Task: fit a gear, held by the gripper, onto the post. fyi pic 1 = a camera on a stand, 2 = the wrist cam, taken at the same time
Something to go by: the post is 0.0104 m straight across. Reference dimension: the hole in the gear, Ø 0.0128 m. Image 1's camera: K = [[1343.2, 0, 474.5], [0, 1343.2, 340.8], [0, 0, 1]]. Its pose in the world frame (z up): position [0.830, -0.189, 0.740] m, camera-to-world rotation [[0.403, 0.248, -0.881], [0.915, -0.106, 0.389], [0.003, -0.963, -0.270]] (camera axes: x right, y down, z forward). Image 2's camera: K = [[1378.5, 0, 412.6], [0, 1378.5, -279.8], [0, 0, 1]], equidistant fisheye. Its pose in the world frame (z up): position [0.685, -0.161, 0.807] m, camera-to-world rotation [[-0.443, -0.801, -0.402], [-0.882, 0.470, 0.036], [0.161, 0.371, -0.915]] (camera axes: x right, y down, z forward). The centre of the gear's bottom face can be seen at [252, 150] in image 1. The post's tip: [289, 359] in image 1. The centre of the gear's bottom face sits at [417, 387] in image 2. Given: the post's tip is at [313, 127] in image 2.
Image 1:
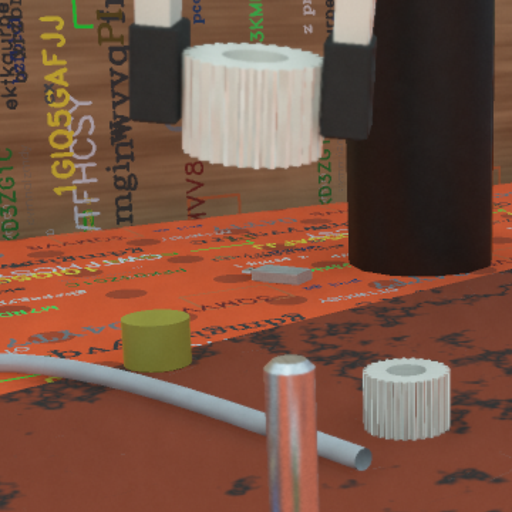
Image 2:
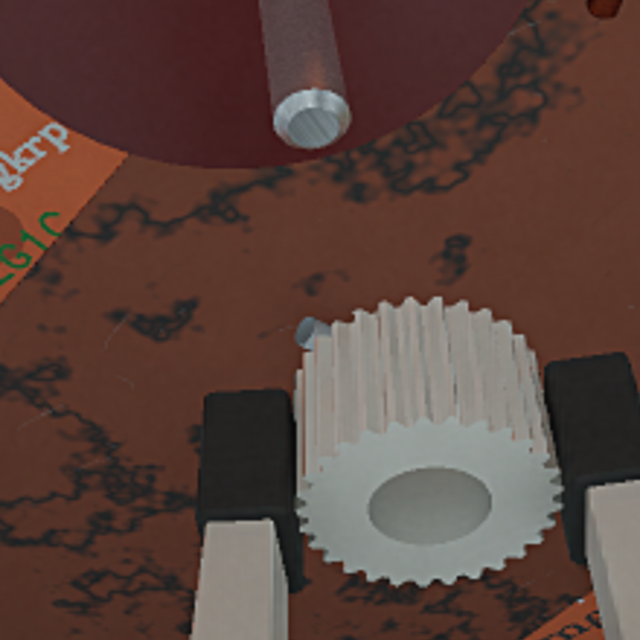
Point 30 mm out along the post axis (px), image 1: [283, 213]
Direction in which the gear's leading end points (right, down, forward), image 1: [-0.09, 0.92, 0.37]
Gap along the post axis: 41.4 mm
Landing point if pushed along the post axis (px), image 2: [367, 160]
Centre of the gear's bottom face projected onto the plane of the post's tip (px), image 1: [260, 349]
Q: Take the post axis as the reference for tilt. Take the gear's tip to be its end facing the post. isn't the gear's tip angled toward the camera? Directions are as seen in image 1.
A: no
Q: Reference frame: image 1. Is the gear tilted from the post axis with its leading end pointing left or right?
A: Left
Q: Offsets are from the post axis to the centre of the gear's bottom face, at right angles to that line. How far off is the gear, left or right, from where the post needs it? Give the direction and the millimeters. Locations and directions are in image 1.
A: 5.6 mm left
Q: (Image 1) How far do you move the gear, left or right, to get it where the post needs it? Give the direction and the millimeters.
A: 5.6 mm right
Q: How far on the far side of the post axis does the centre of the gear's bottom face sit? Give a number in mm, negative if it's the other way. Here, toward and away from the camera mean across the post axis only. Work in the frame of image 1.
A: +8.1
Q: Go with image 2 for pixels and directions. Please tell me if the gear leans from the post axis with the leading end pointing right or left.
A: Right
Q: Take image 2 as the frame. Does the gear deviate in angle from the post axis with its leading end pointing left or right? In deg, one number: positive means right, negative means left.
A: +5
